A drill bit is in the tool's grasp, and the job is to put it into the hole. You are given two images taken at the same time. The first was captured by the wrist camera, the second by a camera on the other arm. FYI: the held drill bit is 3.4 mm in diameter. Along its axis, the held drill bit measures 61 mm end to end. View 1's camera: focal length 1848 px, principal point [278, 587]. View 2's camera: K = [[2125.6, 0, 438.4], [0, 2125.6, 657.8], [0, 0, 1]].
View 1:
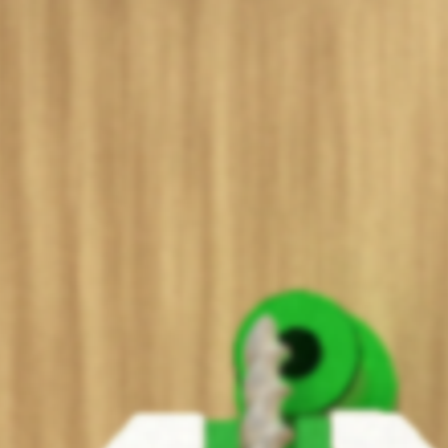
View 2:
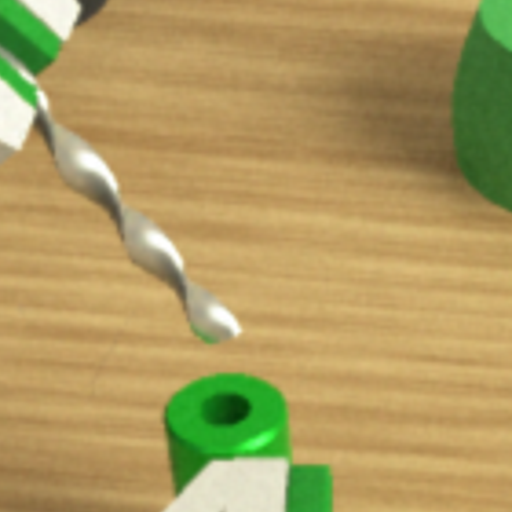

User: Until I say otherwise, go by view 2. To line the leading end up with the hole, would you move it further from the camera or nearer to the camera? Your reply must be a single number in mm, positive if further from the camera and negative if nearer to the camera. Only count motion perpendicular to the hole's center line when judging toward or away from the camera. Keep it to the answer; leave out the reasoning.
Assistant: -1

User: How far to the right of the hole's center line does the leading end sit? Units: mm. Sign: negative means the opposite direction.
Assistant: +1

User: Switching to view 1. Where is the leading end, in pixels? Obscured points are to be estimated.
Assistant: [267, 337]

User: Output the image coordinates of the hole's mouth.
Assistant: [296, 353]

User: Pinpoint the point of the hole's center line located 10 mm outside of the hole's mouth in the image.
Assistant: [282, 329]

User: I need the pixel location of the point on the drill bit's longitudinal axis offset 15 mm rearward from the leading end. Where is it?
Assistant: [267, 403]

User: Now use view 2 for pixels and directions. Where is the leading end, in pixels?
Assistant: [223, 335]

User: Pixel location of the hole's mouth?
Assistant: [225, 409]

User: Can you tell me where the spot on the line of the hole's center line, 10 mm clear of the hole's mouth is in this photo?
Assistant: [213, 313]

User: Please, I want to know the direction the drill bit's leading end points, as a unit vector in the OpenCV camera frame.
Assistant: [0.51, 0.58, 0.64]

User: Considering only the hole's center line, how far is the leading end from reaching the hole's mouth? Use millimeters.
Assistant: 7 mm

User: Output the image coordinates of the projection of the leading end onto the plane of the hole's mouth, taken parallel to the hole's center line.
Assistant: [230, 397]

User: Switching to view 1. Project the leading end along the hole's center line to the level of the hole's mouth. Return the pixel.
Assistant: [276, 352]
